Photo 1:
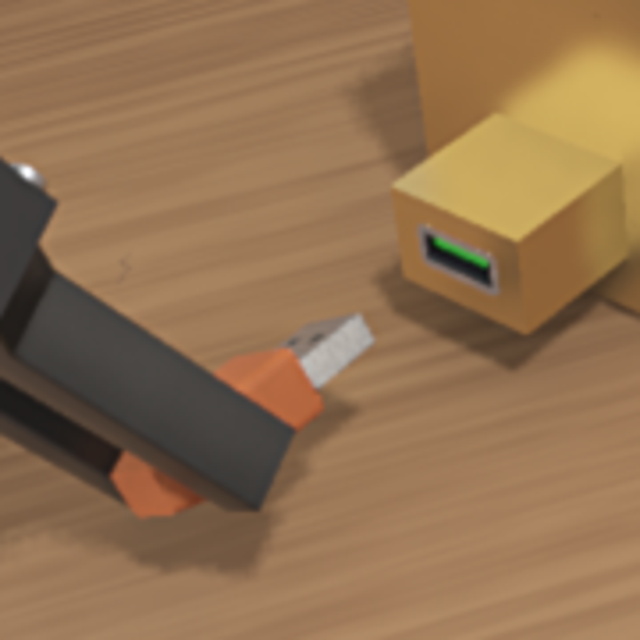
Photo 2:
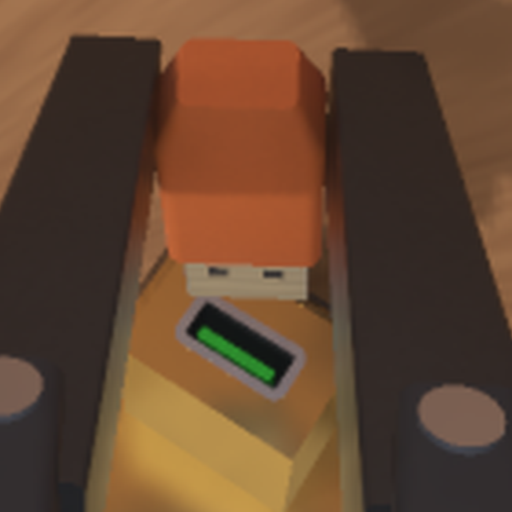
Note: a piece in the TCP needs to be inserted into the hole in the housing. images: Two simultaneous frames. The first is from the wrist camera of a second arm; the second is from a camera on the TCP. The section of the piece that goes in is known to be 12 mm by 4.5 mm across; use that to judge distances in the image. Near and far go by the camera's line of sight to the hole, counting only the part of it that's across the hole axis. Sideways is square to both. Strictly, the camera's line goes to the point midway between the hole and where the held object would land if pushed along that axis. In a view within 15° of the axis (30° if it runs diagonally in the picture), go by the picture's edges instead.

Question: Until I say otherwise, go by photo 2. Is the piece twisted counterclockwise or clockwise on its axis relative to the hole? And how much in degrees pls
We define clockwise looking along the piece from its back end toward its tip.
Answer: Counterclockwise, 29.7°

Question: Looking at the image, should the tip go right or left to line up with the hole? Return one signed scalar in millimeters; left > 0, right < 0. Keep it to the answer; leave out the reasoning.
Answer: 0.4

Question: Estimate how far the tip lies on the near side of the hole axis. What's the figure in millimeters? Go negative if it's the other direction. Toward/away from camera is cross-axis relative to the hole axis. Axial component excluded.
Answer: 1.3

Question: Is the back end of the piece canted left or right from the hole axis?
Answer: Left

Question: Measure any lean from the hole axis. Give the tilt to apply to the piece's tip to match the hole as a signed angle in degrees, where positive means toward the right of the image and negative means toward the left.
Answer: -3.0°

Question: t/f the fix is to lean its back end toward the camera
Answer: true

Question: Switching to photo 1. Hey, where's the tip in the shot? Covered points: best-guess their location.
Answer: (341, 331)

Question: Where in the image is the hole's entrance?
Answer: (458, 259)

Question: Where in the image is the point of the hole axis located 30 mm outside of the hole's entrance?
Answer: (302, 374)

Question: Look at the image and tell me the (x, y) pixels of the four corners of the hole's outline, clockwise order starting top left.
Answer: (423, 231), (489, 261), (492, 288), (427, 258)

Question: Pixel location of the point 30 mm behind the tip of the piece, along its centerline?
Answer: (181, 462)

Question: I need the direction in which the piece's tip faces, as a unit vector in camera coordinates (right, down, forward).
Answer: [0.61, -0.53, 0.59]

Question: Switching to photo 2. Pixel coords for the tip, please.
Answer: (248, 278)

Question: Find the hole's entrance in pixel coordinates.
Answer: (240, 344)

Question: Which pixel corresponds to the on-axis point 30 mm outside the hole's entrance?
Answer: (247, 228)

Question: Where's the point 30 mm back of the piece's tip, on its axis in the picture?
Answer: (240, 117)

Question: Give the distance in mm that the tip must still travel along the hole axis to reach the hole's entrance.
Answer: 21.5 mm

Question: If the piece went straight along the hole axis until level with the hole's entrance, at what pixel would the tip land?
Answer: (243, 356)

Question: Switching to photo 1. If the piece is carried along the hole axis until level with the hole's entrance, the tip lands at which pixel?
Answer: (451, 251)
